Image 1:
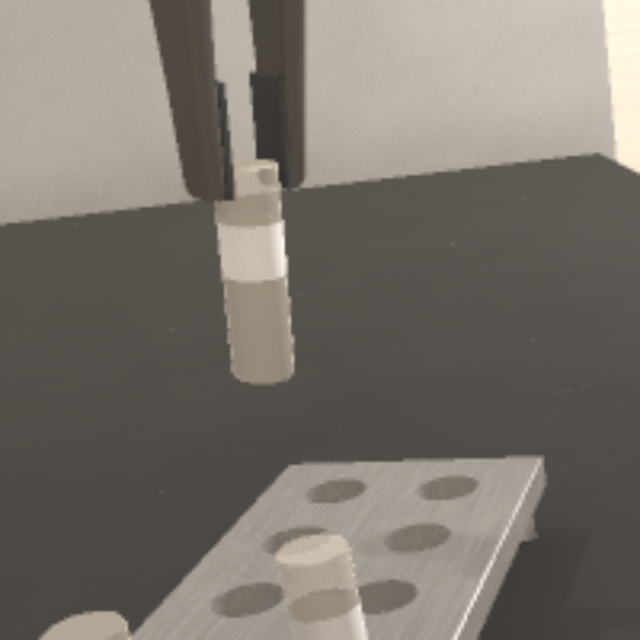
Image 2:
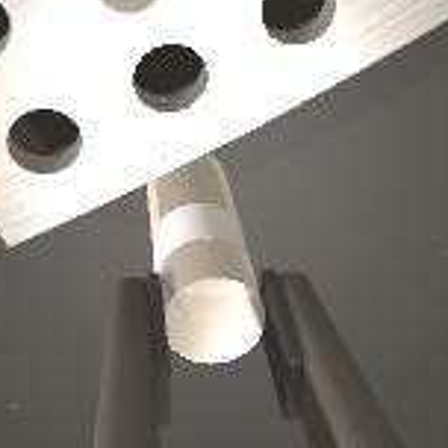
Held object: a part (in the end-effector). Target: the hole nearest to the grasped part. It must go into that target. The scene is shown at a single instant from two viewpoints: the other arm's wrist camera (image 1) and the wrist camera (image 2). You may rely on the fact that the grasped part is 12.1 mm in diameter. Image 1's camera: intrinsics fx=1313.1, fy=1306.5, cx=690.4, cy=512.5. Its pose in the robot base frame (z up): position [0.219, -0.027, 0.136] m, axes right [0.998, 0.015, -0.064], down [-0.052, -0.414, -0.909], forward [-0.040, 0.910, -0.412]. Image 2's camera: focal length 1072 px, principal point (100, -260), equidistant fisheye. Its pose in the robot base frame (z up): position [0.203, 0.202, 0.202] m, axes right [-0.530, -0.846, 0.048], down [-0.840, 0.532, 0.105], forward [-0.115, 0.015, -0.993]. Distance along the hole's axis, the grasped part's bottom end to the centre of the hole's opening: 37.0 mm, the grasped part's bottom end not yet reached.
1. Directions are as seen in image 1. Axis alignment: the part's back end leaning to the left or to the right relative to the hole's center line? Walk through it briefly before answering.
Leading end at (264, 374)
30 mm back along its center line: (250, 230)
If it were straight, that would be at (233, 229)
The difference has a component of 16.3 px to the right
At about 5.34 px/mm, that's 16.3 / 5.34 = 3.1 mm
Its back end leans asin(3.1 / 30) = 6° that way, so its leading end points to the left
=> right
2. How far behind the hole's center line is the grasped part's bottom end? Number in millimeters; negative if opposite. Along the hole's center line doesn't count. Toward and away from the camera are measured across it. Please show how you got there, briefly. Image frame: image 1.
Image 1: leading end at (264, 374), hole at (295, 540)
Image 2: leading end at (186, 181), hole at (170, 78)
Let g be the gap along the axis, d the offset away from image 1's camera, and s the offset to the right in image 1
s ≈ 0.6 mm
In image 1 it looks 34.8 mm out along the axis: 0.92 g + 0.39 d = 34.8
In image 2 it looks -1.9 mm across the axis (right is positive): -0.79 d - 0.62 s = -1.9
Solving: g = 37.0 mm, d = 1.9 mm
=> 1.9
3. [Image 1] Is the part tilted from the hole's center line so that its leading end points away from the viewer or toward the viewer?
away
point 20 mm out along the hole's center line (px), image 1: (277, 455)
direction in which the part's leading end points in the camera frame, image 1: [-0.05, 0.90, 0.43]
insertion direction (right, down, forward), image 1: [0.06, 0.91, 0.41]
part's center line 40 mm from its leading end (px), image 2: (211, 310)
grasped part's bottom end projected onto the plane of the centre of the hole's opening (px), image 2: (161, 84)
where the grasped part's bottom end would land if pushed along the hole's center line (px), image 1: (298, 536)
